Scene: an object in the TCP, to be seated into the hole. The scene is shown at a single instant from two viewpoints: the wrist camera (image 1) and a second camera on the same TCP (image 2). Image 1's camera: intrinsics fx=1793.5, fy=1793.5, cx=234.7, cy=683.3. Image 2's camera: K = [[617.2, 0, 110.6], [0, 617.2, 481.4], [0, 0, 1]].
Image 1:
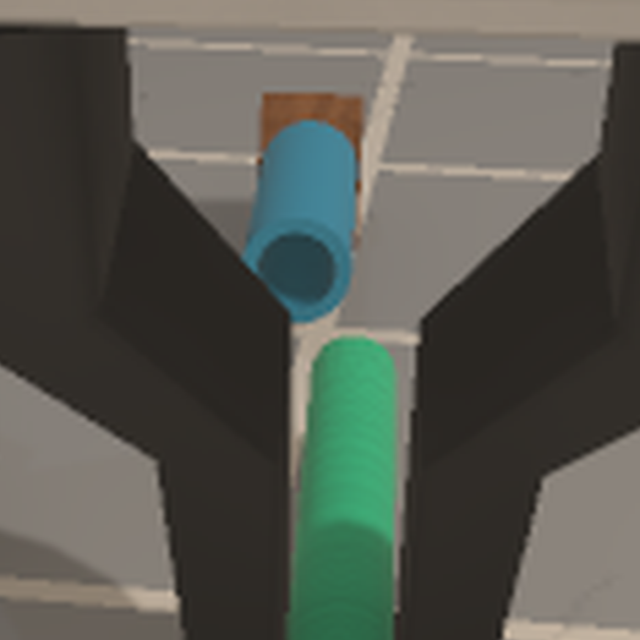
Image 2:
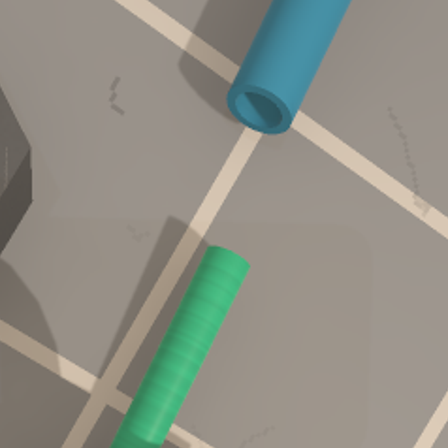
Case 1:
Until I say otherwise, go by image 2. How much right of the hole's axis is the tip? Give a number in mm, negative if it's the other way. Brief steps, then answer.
Tip at (228, 258), hole at (258, 110)
Gap along the axis ≈ 19.8 mm
Pushed straight in, it lands at (288, 134)
Its miss has a component of 37.2 px right
Scale that way ≈ 6.89 px/mm
Offset = 37.2 / 6.89 = 5.4 mm
=> +5.4

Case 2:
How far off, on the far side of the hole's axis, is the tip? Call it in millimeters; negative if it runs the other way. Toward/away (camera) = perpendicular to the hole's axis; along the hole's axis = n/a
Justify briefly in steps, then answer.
Image 2: tip at (228, 258), hole at (258, 110)
Image 1: tip at (352, 374), hole at (296, 271)
Let g be the gap along the axis, d the offset away from image 2's camera, and s the offset to the right in image 2
s ≈ 5.4 mm
In image 2 it looks 18.1 mm out along the axis: 0.87 g + 0.49 d - 0.01 s = 18.1
In image 1 it looks 7.7 mm out along the axis: 0.35 g + 0.91 d - 0.22 s = 7.7
Solving: g = 19.6 mm, d = 2.2 mm
=> +2.2
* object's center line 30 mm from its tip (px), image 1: (343, 567)
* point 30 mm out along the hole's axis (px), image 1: (278, 410)
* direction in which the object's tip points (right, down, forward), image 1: [0.07, -0.58, 0.81]
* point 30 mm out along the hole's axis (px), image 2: (166, 301)
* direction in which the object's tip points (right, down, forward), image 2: [0.44, -0.89, -0.09]
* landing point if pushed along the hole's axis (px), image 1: (357, 286)
